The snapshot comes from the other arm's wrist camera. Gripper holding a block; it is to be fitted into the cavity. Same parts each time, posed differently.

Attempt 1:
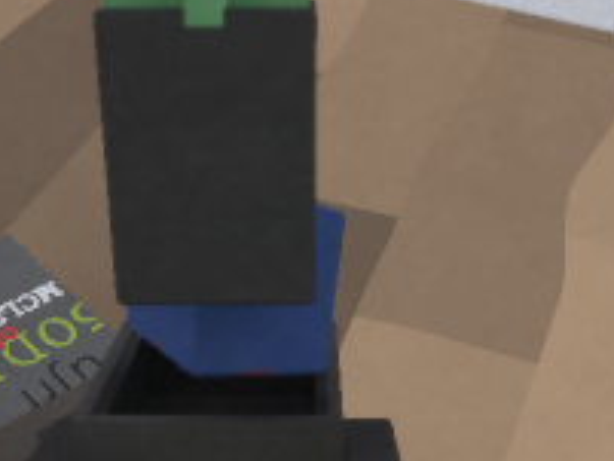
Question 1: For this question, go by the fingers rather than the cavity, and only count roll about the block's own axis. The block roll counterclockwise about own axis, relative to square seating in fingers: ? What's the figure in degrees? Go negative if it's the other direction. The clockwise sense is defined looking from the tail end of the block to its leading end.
+27.0

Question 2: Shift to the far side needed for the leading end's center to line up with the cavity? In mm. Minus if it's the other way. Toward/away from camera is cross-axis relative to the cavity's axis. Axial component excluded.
+0.2

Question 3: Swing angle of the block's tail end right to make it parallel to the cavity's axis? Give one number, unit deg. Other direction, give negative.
-7.5

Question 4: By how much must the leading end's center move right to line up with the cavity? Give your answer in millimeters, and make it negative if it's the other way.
-0.2

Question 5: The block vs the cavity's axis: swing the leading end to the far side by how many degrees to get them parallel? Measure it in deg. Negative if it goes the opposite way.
+5.4

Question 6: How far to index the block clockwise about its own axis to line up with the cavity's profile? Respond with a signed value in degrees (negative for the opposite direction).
+27.4

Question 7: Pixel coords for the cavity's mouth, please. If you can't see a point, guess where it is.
(220, 364)

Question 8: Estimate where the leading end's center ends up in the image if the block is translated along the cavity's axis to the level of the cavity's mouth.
(221, 364)

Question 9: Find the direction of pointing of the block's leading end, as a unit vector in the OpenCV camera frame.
[-0.12, 0.94, 0.32]

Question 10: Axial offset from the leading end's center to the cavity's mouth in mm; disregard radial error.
2.0 mm

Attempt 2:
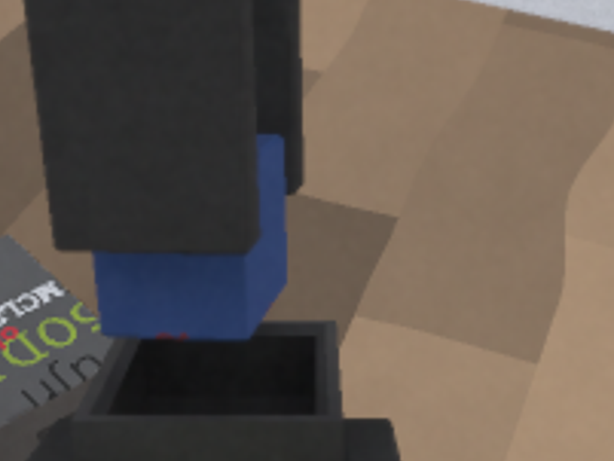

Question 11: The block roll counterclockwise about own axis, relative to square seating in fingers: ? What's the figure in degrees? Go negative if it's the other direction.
-1.4

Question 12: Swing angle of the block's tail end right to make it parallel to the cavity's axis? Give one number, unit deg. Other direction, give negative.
+1.0

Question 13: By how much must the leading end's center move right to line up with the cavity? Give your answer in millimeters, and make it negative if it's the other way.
+2.3

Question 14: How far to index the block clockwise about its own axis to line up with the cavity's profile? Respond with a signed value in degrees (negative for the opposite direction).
-9.7

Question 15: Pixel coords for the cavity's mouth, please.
(220, 364)

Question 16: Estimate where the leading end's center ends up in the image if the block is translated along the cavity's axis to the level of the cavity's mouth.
(203, 364)

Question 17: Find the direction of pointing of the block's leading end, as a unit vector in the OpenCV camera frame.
[0.02, 0.91, 0.42]

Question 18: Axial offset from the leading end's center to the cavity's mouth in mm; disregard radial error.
7.8 mm

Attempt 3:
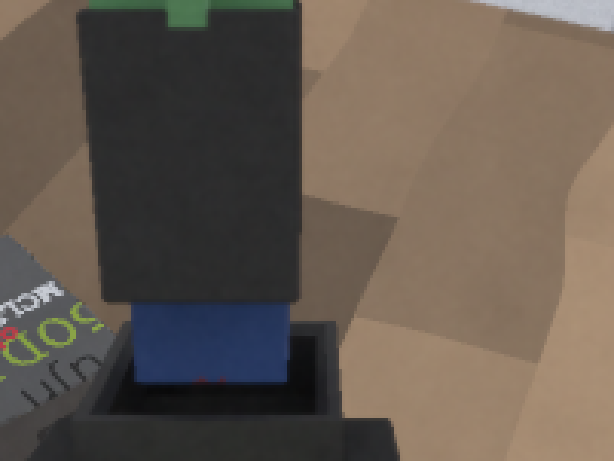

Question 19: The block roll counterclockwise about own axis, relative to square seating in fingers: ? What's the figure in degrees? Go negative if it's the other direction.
0.0

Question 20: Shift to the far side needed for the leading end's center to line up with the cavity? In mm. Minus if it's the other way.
0.0

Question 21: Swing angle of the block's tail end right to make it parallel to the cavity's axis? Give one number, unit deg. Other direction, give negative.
0.0

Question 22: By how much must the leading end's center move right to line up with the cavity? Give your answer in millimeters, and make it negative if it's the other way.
0.0

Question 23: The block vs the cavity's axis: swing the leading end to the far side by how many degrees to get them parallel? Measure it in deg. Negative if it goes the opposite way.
0.0

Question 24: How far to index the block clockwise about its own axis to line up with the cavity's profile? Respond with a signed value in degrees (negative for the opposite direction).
0.0

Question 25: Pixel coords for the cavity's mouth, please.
(220, 364)

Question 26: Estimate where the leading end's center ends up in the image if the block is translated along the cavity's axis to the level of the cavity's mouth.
(220, 364)

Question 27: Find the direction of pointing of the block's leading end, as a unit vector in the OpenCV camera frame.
[0.00, 0.91, 0.42]

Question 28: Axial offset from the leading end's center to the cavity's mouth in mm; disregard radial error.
1.8 mm

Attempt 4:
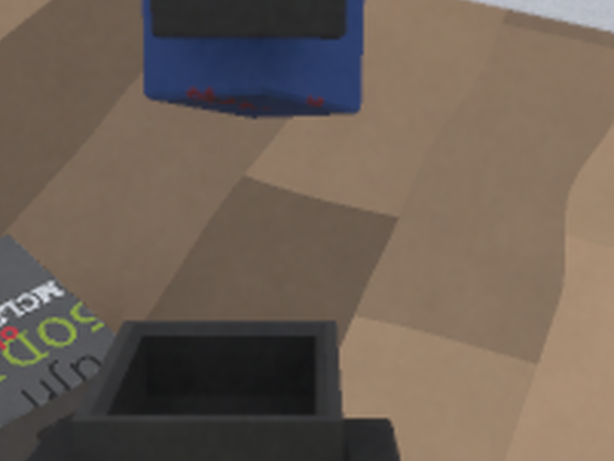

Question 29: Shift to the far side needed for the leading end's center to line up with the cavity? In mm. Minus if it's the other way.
-14.2

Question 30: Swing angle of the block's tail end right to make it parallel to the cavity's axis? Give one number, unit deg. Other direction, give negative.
-2.2

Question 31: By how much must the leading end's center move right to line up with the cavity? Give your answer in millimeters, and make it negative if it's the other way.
-6.1

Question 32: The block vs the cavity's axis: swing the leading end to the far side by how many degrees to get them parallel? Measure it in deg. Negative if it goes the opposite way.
+13.0

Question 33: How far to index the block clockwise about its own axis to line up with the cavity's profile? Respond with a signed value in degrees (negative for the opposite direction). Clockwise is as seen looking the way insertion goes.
-31.4

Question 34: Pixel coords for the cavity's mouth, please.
(220, 364)

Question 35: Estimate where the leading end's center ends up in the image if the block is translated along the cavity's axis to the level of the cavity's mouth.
(261, 330)

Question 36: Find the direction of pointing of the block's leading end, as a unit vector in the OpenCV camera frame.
[-0.02, 0.98, 0.20]

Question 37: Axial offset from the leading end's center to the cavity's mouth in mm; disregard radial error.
32.7 mm

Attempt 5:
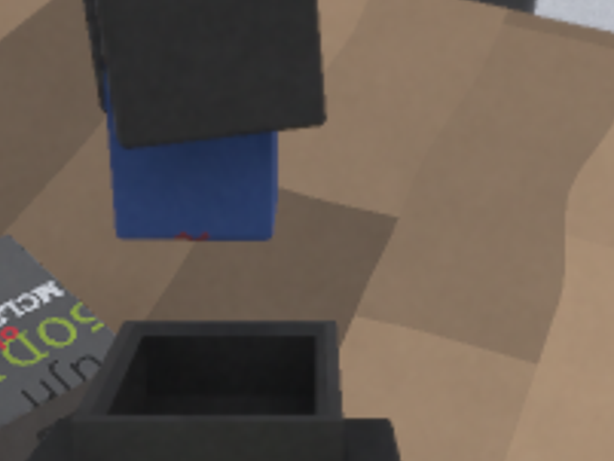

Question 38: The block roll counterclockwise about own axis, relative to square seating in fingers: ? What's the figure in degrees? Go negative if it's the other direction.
-13.5

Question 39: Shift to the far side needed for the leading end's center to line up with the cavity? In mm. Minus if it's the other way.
-2.7

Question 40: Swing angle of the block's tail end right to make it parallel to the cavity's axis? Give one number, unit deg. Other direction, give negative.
-0.2

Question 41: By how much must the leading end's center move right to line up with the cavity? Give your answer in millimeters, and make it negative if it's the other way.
+1.4

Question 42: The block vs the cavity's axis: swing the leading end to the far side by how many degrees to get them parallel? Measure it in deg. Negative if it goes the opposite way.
-0.3

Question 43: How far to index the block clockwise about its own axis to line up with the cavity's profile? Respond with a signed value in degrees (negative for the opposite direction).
0.0

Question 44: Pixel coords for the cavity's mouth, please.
(220, 364)

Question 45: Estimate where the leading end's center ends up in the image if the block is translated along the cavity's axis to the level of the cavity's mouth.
(210, 357)

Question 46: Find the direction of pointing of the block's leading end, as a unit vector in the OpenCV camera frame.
[0.00, 0.91, 0.42]

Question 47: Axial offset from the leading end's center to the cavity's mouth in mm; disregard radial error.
19.9 mm

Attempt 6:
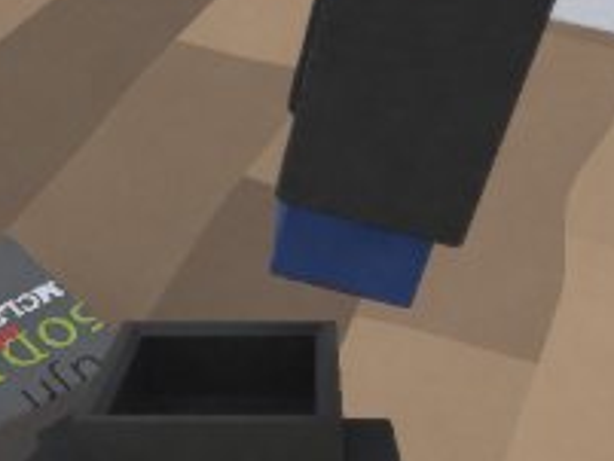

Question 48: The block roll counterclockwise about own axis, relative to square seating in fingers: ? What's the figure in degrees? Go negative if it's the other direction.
0.0

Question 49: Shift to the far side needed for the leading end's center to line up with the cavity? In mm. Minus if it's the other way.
-7.4

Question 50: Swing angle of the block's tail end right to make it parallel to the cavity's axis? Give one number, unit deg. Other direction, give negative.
-14.7

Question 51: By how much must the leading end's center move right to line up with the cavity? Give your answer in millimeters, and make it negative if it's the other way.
-17.0

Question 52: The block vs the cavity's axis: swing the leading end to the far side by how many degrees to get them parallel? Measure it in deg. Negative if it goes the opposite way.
-11.0

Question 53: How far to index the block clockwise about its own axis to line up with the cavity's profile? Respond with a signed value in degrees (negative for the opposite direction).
0.0

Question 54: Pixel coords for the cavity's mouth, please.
(220, 364)

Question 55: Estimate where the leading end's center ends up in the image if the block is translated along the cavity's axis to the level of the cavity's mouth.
(338, 345)

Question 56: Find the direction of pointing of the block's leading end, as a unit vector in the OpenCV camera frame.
[-0.26, 0.79, 0.56]

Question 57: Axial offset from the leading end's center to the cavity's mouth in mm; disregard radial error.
13.7 mm

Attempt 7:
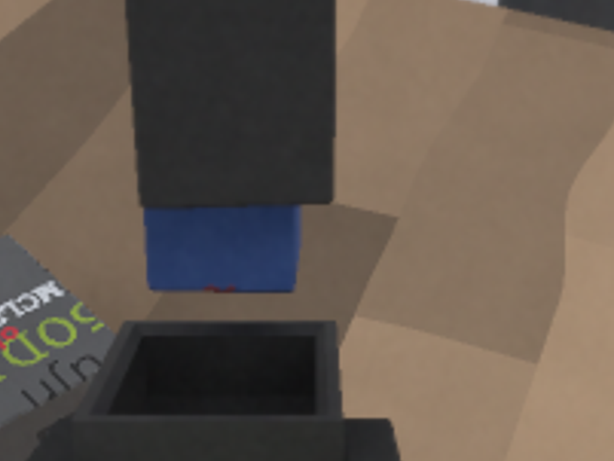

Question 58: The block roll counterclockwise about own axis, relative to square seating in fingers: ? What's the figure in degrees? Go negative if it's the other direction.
-8.8

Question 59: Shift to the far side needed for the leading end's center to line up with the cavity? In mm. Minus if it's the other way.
-7.3

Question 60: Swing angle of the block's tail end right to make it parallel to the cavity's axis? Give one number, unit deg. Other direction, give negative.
-0.8

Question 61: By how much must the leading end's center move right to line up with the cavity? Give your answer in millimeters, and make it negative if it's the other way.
-1.9

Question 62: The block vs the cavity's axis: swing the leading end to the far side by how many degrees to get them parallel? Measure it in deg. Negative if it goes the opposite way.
+0.7

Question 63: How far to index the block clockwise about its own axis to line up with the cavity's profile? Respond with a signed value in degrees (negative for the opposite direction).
-1.1

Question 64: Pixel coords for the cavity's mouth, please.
(220, 364)

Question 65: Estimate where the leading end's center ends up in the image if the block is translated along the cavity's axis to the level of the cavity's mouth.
(232, 346)

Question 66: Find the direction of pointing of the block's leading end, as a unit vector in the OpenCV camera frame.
[-0.01, 0.91, 0.41]

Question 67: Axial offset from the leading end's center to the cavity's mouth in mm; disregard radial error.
11.6 mm

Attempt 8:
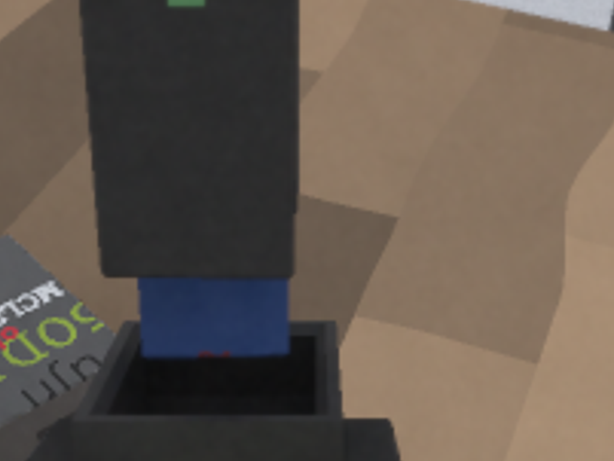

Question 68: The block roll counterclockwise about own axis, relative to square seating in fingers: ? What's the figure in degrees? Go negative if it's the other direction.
+5.0

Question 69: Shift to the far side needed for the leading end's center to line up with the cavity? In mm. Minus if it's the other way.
-4.9

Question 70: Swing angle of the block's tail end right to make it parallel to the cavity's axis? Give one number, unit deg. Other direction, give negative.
-0.5

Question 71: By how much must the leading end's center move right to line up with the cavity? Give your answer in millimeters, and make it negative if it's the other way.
+0.4

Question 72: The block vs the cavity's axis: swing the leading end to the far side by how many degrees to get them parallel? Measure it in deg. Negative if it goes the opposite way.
-0.1

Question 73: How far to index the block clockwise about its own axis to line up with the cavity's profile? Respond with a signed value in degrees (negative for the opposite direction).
+5.0

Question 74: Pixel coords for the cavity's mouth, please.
(220, 364)

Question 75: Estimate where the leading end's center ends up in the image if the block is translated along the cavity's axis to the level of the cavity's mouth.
(217, 352)

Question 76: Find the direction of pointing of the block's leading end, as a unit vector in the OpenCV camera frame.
[-0.01, 0.91, 0.42]

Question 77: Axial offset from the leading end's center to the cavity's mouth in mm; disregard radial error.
3.6 mm
